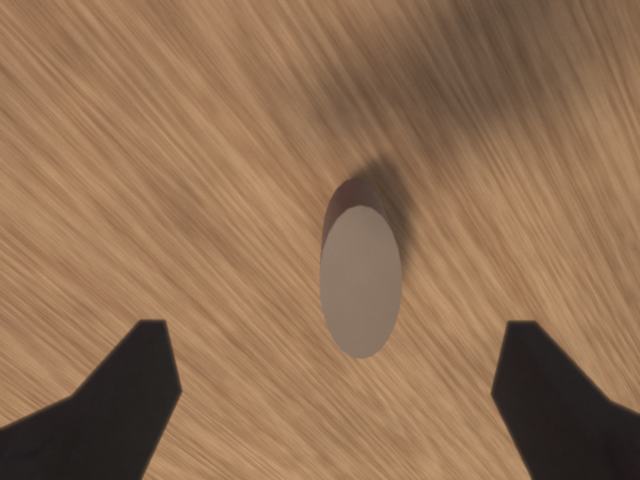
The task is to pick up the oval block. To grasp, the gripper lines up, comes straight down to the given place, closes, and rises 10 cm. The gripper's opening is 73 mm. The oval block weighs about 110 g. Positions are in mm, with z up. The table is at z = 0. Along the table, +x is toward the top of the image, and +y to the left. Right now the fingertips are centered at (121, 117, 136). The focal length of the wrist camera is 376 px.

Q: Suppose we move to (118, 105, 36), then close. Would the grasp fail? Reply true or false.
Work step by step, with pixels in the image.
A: Open fingertips: (281, 212) and (437, 211)
Their height above the table: 36 mm
Way in: clear.
The fingers overlap it by 9 mm from their tips.
Width at the pads: 30 mm
Once gripped, the pads press on it about 20° from head-on.
Weight: about 110 g
Center of mass: (357, 267), 35 mm horizontally from the middle of where it's gripped
The pads can hold that.
Answer: false

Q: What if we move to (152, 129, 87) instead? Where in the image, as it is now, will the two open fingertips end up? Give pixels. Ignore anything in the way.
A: (180, 170) and (414, 167)

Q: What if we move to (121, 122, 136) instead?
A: (152, 357) and (475, 359)
